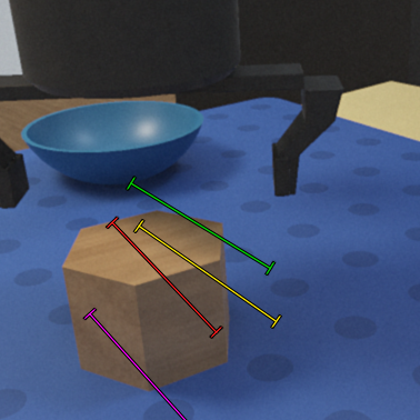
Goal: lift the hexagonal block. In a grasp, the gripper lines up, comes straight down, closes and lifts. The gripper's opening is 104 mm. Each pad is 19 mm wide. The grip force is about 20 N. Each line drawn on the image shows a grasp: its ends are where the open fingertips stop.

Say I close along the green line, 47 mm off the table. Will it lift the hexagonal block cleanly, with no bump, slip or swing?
No
